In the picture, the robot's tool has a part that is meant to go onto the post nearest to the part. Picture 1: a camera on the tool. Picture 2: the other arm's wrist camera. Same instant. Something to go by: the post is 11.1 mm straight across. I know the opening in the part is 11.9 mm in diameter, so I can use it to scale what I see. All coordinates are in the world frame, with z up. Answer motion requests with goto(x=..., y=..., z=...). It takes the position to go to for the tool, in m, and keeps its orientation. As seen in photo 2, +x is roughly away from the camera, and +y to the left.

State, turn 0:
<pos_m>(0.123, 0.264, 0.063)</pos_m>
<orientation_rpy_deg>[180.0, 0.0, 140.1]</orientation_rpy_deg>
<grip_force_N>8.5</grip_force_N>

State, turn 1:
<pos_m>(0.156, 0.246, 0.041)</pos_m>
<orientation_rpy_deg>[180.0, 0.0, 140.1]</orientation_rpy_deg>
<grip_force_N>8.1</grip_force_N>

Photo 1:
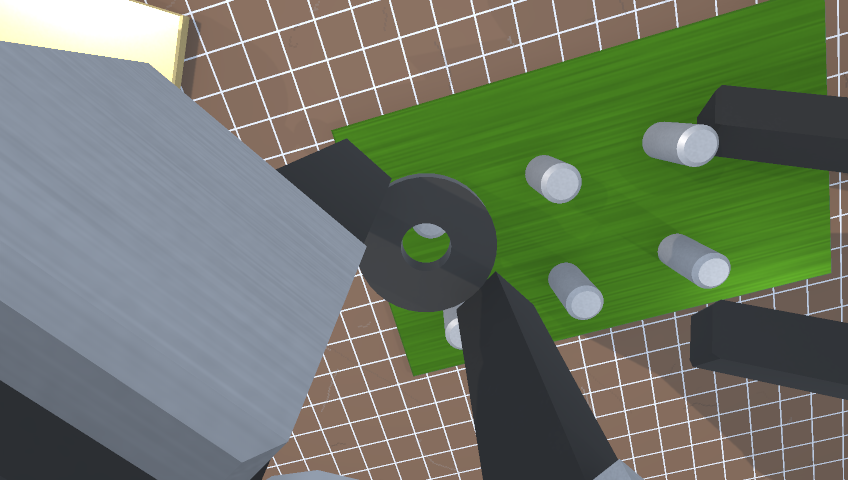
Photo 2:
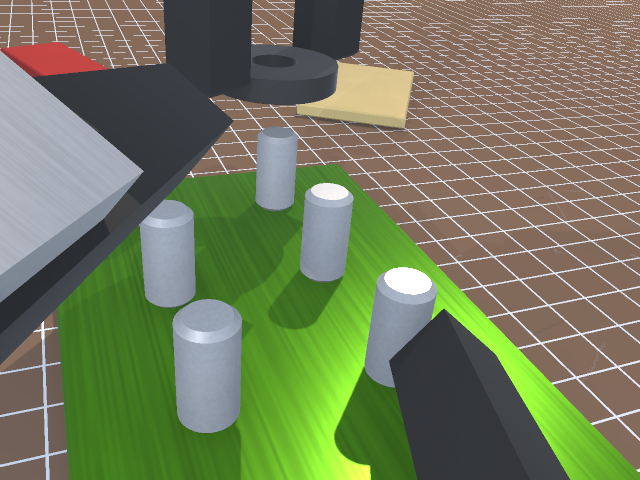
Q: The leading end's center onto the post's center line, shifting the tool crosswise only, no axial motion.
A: goto(x=0.155, y=0.244, z=0.041)
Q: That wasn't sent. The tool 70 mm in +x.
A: goto(x=0.226, y=0.246, z=0.041)
